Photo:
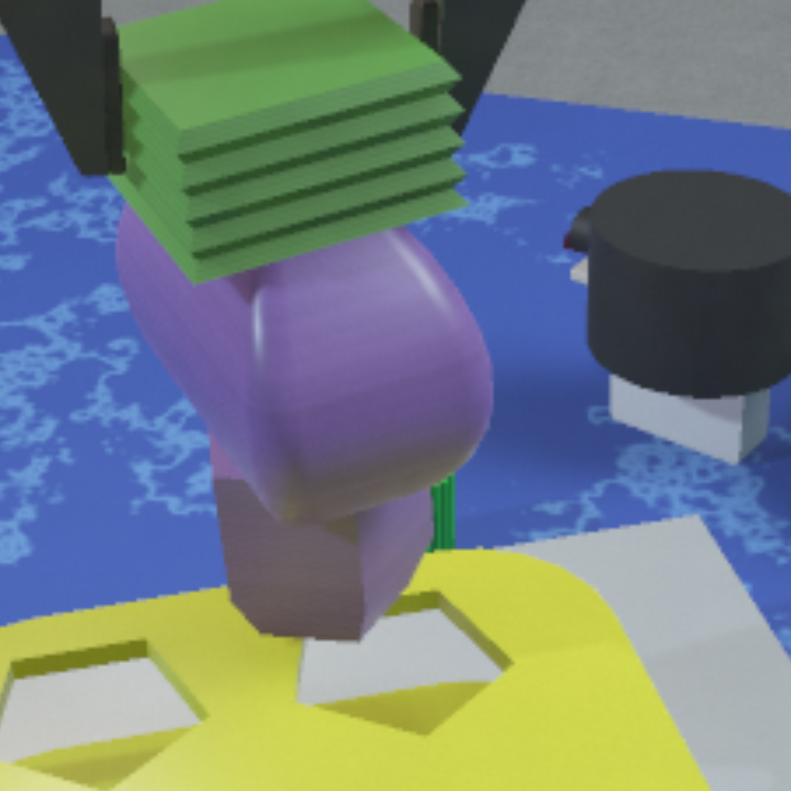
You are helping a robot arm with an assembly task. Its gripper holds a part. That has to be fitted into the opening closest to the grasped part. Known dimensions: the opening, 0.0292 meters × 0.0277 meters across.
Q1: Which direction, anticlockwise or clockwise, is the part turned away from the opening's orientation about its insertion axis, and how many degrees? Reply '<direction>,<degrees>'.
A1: anticlockwise,10

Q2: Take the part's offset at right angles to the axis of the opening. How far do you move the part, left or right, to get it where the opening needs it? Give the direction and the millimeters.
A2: 8.9 mm right

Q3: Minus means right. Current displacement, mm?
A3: 8.9 mm

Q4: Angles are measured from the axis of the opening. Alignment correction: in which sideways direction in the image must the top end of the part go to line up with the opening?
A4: Right

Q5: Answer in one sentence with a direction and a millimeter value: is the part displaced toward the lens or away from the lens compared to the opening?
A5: It is displaced 10.1 mm away from the lens.

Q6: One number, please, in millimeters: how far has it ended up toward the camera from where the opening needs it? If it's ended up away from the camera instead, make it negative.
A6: -10.1 mm

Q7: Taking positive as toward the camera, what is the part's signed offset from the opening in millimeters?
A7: -10.1 mm
